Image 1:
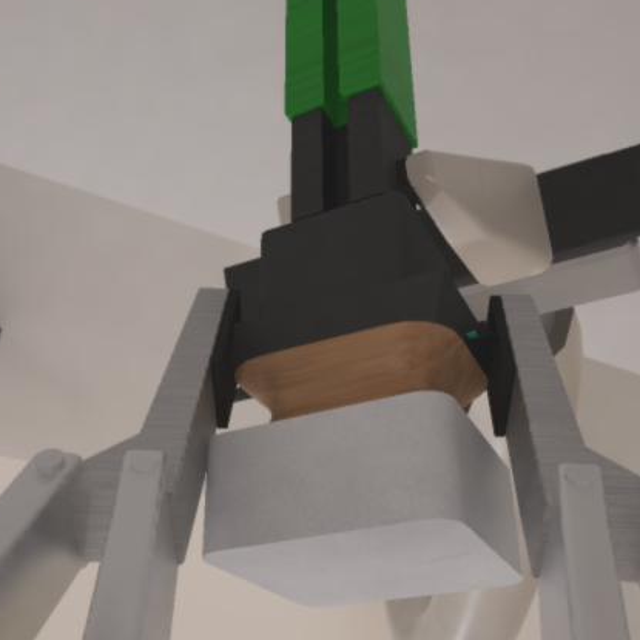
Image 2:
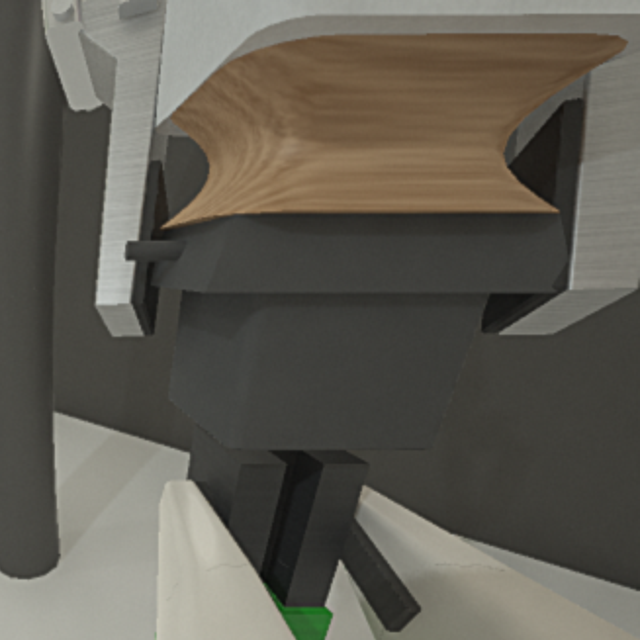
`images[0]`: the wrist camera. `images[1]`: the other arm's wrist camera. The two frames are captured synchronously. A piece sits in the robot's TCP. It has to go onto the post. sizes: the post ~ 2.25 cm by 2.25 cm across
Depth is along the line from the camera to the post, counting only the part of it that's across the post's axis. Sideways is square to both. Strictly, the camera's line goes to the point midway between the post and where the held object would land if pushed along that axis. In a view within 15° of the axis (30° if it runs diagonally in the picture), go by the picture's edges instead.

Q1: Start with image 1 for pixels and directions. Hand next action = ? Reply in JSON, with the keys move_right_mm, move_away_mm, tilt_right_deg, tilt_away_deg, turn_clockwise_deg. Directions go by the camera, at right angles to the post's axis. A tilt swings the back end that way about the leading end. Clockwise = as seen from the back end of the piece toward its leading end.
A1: {"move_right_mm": -0.2, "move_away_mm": -0.4, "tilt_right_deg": 0, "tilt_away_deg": 0, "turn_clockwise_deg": 0}
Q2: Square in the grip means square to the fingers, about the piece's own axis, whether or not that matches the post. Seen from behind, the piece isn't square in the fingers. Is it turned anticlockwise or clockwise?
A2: anticlockwise
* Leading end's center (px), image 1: (358, 252)
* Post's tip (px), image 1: (356, 234)
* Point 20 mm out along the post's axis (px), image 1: (359, 308)
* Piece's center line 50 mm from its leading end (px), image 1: (365, 457)
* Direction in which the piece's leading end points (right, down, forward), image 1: [-0.01, -0.89, 0.46]
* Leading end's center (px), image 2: (279, 419)
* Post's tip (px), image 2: (272, 442)
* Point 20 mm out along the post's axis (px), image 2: (296, 336)
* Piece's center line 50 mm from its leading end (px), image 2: (353, 96)
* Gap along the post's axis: 5 mm
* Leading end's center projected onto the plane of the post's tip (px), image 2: (273, 442)
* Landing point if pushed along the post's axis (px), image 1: (357, 235)
